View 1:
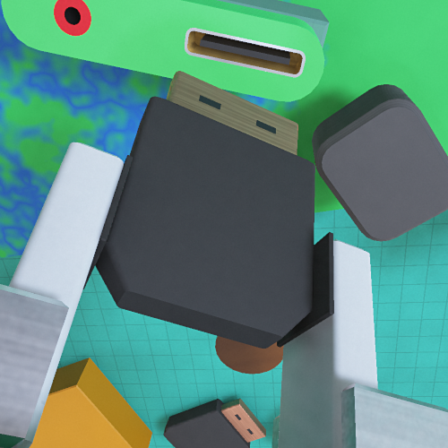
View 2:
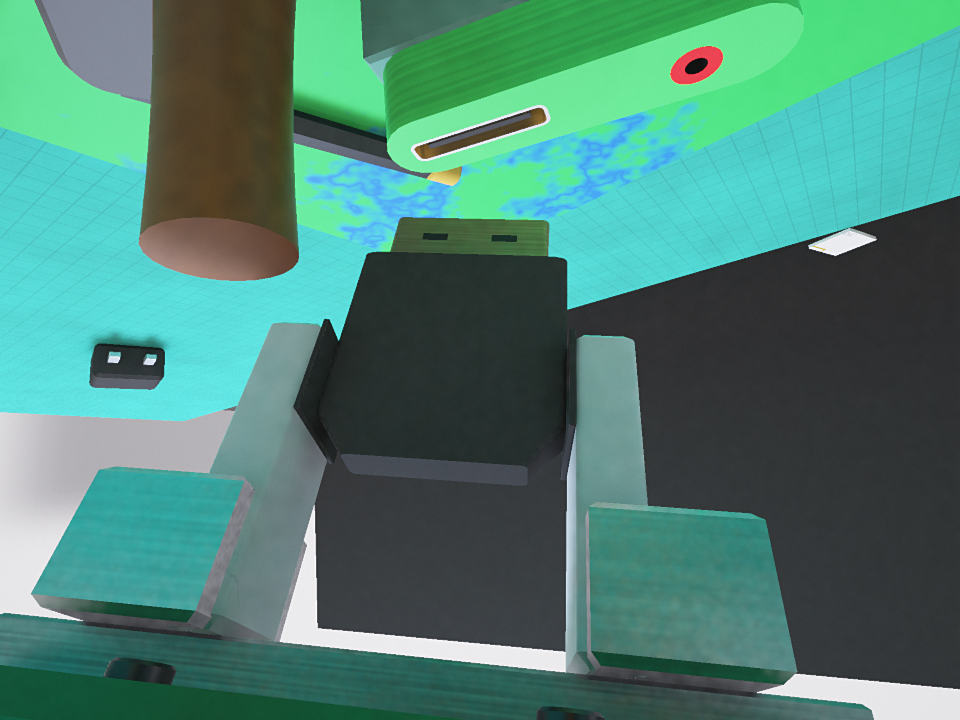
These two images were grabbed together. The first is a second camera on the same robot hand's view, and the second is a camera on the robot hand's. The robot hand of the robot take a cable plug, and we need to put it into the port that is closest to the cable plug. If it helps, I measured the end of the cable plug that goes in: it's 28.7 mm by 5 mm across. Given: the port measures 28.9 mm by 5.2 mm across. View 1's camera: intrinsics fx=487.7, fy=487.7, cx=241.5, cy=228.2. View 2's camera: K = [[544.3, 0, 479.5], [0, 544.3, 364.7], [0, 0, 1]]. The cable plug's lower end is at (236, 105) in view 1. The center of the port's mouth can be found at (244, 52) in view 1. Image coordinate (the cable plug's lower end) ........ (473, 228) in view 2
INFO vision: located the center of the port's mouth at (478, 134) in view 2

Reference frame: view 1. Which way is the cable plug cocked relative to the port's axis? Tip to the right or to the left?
Right

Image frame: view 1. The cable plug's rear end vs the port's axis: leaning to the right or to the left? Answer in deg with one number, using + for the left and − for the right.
2

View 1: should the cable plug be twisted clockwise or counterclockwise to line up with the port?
counterclockwise

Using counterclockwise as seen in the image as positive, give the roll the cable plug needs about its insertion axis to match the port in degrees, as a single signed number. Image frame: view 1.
17

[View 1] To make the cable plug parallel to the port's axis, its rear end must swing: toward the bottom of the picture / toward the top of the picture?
Up

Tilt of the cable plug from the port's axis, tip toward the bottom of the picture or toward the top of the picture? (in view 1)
Up

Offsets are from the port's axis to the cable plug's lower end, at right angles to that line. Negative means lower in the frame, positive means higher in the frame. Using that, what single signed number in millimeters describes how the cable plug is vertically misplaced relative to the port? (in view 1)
-6.6 mm

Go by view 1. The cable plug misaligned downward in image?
Yes
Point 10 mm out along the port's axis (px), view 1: (242, 60)
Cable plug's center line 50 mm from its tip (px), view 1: (201, 320)
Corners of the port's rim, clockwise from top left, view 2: (411, 147), (542, 105), (548, 121), (422, 160)
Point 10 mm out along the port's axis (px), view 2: (483, 176)
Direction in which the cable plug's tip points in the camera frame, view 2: [0.10, -0.81, 0.58]
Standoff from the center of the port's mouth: 24.3 mm
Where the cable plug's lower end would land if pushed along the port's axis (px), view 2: (462, 117)
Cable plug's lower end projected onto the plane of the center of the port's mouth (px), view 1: (243, 79)

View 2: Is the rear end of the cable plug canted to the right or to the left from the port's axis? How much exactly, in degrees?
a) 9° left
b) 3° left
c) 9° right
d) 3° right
a

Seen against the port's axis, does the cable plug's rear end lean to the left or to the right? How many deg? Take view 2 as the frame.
Left, 9°
